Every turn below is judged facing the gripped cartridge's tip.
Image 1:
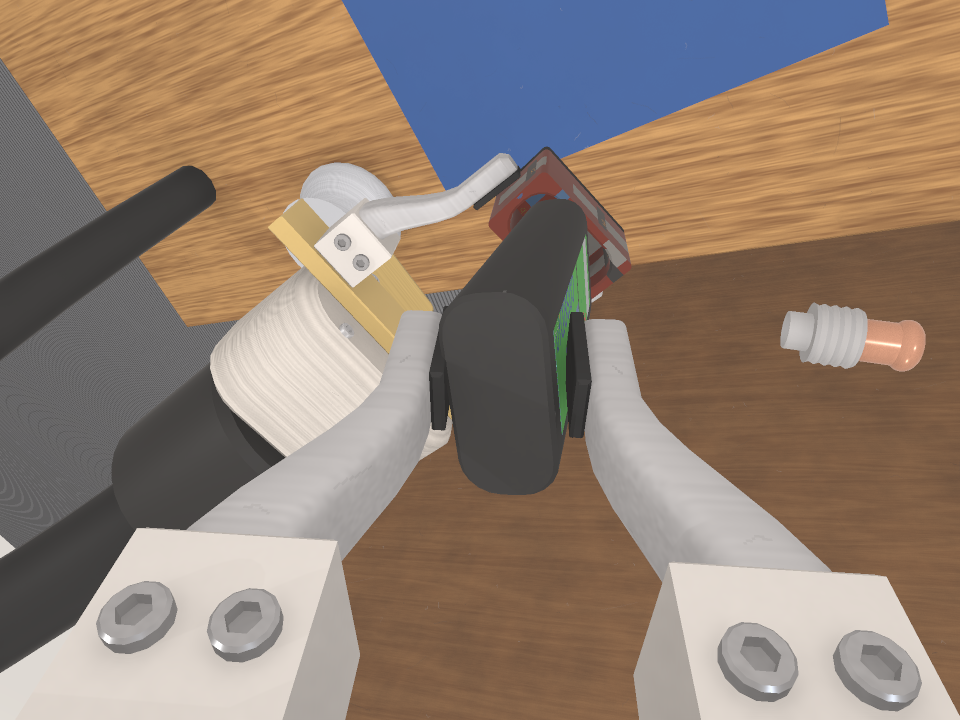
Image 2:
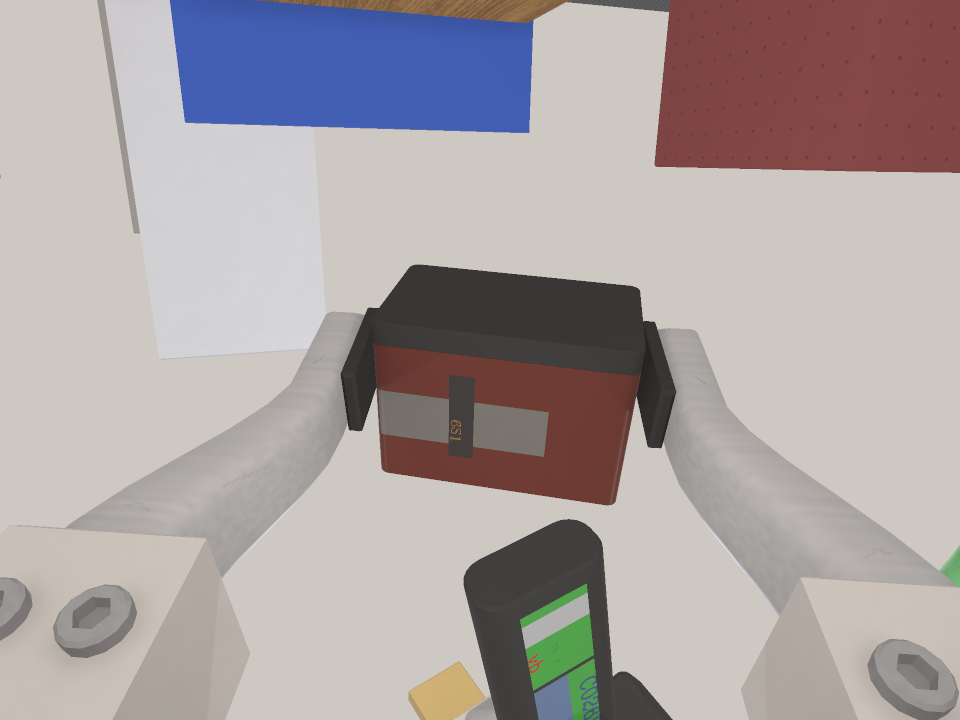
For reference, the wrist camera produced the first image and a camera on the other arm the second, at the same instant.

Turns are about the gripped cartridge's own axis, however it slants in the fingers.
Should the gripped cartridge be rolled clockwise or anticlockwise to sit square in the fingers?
Anticlockwise
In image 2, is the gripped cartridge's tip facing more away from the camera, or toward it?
Toward
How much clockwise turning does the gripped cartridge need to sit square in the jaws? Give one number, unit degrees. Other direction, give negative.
-9
